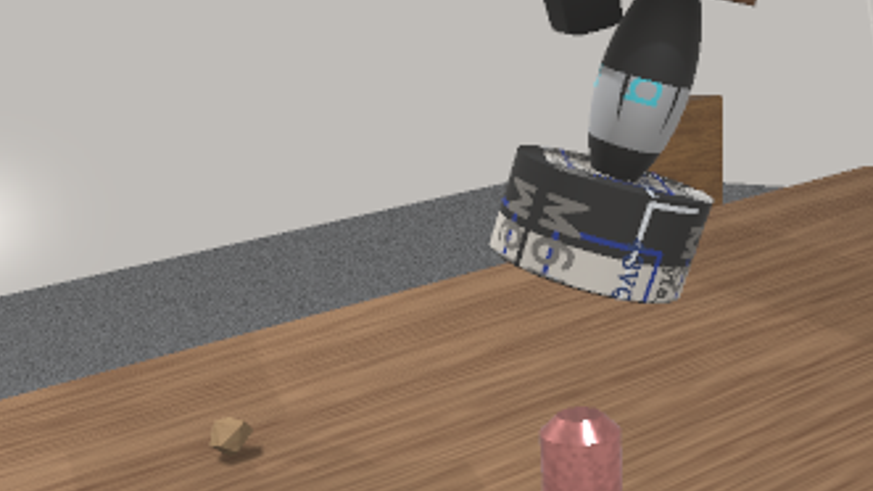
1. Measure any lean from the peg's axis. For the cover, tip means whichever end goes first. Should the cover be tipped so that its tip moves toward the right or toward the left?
Its tip should move toward the right.
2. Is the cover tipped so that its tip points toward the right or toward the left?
Its tip points toward the left.
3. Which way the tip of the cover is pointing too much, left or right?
It points too much to the left.
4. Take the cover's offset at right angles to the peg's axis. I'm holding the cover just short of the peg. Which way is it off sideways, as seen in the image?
Right.
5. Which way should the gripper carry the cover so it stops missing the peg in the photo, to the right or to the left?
It should carry it to the left.
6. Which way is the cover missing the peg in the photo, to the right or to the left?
It's missing it to the right.
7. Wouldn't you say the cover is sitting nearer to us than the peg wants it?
No
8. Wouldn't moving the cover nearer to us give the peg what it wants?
Yes
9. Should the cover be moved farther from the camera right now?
No
